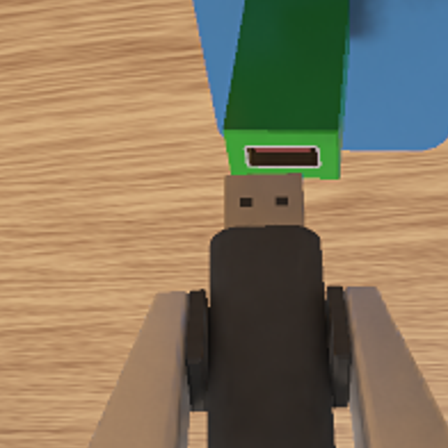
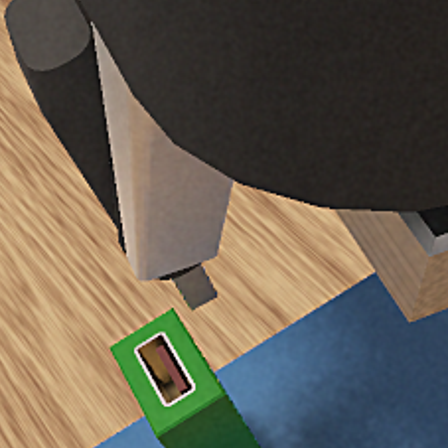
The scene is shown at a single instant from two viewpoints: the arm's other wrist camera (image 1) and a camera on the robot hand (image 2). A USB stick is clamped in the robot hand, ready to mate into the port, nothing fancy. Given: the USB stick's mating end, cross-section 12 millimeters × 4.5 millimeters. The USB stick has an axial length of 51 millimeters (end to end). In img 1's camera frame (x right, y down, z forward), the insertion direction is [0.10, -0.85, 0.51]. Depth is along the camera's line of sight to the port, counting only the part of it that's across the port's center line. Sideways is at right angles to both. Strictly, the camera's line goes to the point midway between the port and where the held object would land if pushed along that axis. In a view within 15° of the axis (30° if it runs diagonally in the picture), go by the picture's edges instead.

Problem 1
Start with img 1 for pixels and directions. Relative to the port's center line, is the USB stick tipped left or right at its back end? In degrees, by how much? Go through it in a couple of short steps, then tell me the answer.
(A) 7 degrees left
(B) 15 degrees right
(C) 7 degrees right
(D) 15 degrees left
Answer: Tip at [263, 182]
30 mm back along its center line: [268, 349]
If it were straight, that would be at [241, 349]
The difference has a component of 26.6 px right
At about 7.28 px/mm, that's 26.6 / 7.28 = 3.7 mm
Its back end leans asin(3.7 / 30) = 7° that way, so its tip points left
Answer: C

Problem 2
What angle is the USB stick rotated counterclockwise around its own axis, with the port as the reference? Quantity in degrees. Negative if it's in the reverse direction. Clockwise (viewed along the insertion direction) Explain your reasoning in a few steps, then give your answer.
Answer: Across its tip, its midline runs from [225, 183] to [302, 181]
Matched to the port, that would run from [225, 185] to [302, 179]
So it's rolled about 4° clockwise
Answer: -4

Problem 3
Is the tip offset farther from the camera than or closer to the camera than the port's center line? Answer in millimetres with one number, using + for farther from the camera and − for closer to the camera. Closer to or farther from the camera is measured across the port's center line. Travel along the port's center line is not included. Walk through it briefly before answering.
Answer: Img 1: tip at [263, 182], port at [282, 156]
Img 2: tip at [189, 273], port at [164, 368]
Let g be the gap along the axis, d the offset away from img 1's camera, and s the offset to the right in img 1
s ≈ -2.6 mm
In img 1 it looks 4.3 mm out along the axis: 0.74 g + 0.67 d + 0.01 s = 4.3
In img 2 it looks 10.9 mm across the axis (right is positive): -0.97 d - 0.25 s = 10.9
Solving: g = 15.4 mm, d = -10.6 mm
Answer: -10.6

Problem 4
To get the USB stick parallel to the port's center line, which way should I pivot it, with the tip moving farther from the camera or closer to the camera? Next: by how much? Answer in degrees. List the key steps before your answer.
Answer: If it were straight, the USB stick would be seen about 50° from end-on
It's seen about 49° from end-on
Its back end leans 50 - 49 = 1° closer to the camera, so its tip points farther from the camera
Answer: Closer, 1 degree

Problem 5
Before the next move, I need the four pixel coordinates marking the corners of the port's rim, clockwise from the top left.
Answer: [246, 147], [316, 147], [318, 166], [249, 165]

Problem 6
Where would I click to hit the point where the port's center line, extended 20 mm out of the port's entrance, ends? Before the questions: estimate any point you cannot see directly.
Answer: [271, 248]

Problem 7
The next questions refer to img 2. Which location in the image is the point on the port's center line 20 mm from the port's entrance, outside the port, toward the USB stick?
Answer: [114, 298]

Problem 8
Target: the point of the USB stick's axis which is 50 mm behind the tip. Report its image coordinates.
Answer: [51, 34]

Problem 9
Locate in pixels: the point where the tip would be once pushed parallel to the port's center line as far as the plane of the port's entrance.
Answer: [221, 328]

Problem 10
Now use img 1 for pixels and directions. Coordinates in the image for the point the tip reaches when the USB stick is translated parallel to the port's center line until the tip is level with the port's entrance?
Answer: [273, 111]
